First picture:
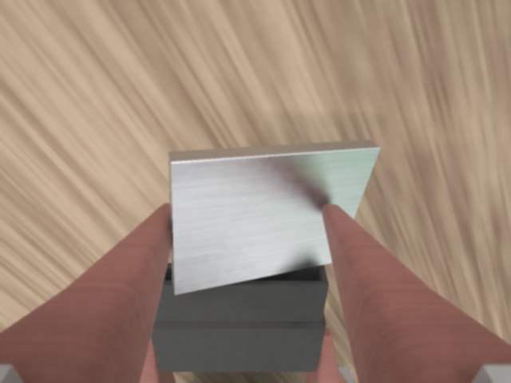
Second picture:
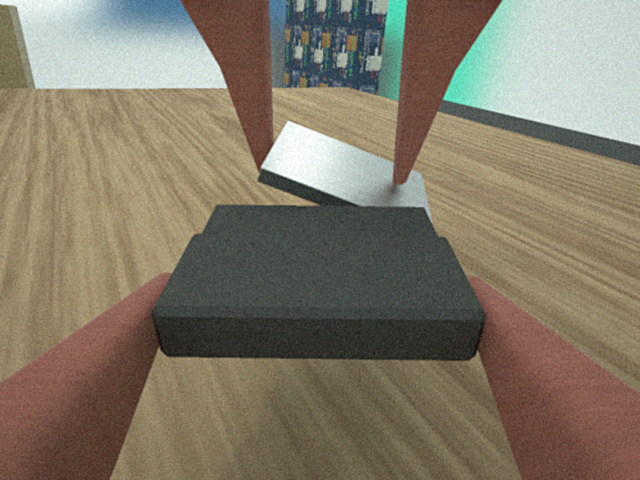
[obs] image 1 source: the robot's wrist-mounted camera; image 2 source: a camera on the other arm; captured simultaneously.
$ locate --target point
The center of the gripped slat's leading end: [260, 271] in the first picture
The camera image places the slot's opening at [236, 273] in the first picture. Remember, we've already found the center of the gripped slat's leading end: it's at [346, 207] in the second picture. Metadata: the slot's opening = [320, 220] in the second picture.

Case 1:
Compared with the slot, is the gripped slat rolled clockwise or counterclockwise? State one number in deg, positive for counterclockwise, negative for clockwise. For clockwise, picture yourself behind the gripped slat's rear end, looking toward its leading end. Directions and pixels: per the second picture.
19
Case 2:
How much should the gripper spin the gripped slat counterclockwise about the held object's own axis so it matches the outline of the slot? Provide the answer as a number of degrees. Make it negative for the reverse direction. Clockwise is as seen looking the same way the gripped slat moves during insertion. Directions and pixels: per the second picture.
-19
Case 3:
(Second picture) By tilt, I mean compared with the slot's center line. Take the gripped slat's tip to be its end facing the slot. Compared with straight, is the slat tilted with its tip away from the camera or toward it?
It's tilted with its tip away from the camera.
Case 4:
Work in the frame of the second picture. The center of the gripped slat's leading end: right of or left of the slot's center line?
Right
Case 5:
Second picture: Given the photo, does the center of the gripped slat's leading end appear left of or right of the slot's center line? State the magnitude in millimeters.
Right, 7.3 mm
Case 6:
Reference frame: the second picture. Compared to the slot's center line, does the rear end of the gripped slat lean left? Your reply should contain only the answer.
No
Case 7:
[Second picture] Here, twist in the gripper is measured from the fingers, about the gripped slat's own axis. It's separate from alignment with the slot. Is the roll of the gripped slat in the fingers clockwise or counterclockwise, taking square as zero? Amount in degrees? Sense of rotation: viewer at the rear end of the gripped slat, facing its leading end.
Counterclockwise, 19°
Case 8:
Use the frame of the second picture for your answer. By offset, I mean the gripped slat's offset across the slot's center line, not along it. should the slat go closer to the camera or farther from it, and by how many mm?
farther from the camera, 1.8 mm
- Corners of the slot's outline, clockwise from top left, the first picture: [155, 266], [318, 267], [321, 279], [151, 279]
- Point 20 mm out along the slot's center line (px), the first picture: [235, 221]
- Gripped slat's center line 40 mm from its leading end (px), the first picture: [283, 152]
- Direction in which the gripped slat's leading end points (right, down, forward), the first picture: [-0.12, 0.81, 0.57]
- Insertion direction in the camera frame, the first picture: [-0.01, 0.84, 0.54]
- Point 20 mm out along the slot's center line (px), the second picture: [320, 190]
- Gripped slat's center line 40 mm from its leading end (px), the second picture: [353, 154]
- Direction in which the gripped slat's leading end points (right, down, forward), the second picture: [-0.11, 0.54, -0.84]
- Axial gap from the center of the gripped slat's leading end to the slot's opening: 3.2 mm
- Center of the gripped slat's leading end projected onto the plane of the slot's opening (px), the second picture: [347, 213]
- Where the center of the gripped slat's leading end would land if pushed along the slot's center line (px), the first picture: [260, 279]
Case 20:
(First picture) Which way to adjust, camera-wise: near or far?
Far.
